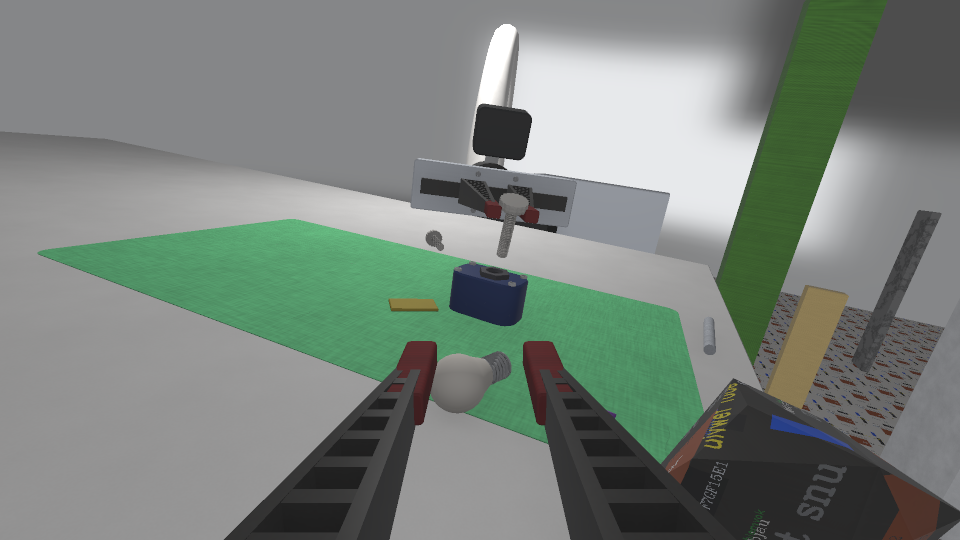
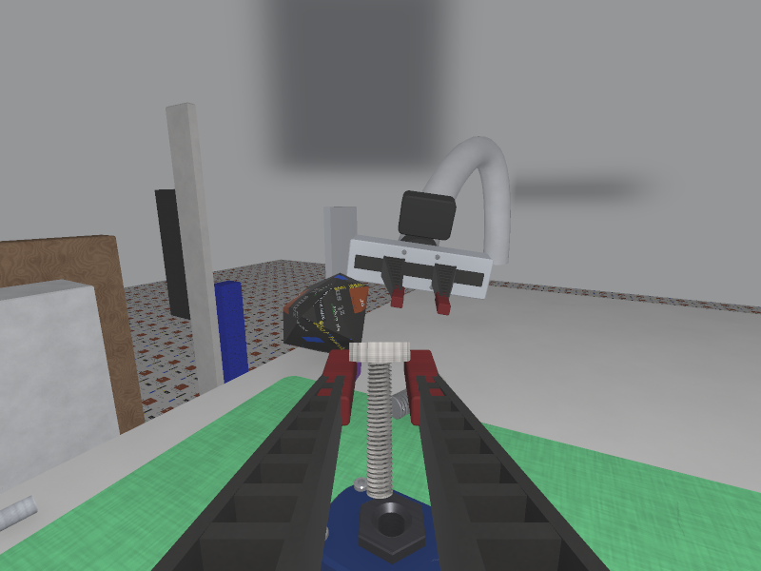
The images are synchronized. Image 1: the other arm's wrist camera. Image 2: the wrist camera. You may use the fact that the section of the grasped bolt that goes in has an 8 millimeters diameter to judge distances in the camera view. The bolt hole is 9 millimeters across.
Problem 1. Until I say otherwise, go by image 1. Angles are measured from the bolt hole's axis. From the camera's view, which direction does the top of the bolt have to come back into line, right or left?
Left
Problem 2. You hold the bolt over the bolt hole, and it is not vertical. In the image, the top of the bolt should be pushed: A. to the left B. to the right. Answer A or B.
A
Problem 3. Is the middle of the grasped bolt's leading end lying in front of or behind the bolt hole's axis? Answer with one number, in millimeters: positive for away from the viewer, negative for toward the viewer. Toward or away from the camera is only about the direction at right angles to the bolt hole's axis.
3.0
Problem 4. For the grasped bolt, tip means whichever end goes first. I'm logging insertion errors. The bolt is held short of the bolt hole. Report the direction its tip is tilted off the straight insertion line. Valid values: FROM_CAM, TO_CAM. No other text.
FROM_CAM
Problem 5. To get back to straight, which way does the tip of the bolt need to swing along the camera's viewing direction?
Toward the camera
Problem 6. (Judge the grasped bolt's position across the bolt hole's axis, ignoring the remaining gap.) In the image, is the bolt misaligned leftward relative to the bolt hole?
No
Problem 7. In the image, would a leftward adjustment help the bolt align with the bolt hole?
Yes
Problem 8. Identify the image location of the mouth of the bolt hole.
[494, 270]
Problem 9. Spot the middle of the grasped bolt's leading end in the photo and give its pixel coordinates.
[501, 254]
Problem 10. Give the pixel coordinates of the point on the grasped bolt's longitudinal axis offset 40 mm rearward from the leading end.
[513, 205]
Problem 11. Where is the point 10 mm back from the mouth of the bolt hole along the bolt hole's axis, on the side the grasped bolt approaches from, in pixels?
[496, 257]
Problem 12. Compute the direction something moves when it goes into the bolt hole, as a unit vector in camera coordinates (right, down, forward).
[-0.14, 0.95, 0.28]
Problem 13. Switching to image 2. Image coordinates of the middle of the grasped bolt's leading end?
[379, 493]
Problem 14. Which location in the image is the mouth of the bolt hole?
[391, 519]
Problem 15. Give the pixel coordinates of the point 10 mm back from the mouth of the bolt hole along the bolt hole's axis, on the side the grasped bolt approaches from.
[391, 491]
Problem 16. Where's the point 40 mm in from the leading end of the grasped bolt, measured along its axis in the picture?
[379, 356]
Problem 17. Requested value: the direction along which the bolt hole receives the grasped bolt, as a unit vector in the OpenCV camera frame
[0.00, 0.98, 0.22]
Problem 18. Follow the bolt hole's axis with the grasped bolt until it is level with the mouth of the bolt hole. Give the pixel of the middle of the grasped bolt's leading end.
[379, 525]
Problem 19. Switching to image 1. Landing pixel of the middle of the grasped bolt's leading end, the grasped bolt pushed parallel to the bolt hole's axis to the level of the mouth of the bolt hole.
[499, 270]
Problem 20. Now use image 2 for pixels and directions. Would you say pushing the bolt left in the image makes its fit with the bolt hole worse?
Yes
